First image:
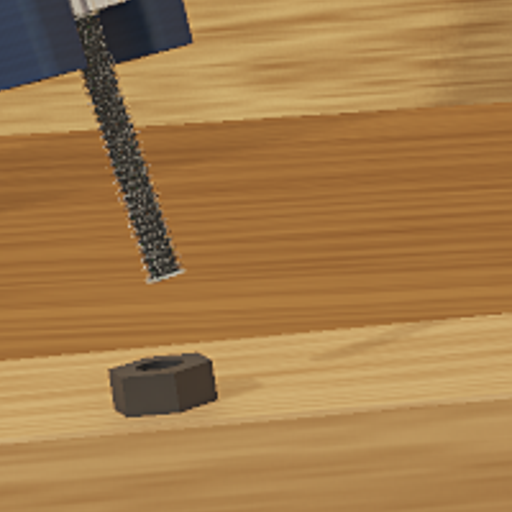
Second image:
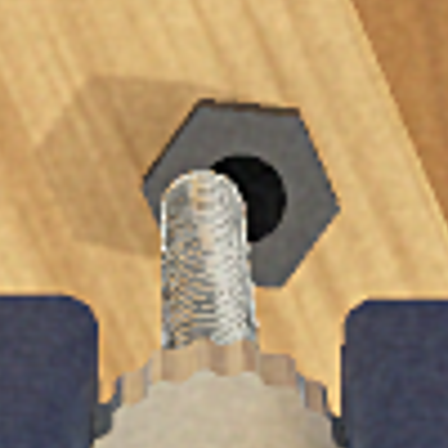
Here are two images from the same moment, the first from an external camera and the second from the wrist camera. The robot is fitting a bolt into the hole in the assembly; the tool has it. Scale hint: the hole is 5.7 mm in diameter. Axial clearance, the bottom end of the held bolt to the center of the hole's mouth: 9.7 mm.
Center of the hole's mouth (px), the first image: (159, 364)
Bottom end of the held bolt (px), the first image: (166, 278)
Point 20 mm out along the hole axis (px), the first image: (133, 195)
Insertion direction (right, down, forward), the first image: [0.11, 0.97, 0.22]
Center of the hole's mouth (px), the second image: (241, 199)
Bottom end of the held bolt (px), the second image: (202, 209)
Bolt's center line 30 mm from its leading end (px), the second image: (215, 439)
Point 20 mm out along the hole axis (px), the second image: (247, 256)
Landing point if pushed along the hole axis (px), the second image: (201, 184)
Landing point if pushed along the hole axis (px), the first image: (179, 359)
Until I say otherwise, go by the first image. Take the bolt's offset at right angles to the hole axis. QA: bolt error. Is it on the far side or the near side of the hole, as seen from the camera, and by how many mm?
Far side, 1.2 mm
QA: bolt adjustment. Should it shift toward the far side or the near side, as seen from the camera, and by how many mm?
Near side, 1.2 mm
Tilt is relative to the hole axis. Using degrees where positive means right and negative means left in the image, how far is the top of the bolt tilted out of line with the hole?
-10°
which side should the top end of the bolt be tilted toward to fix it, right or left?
right
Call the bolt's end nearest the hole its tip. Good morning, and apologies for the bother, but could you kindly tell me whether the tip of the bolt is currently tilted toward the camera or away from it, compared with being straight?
Toward
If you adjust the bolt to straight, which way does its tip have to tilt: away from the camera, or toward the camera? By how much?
Away from the camera, 7 degrees
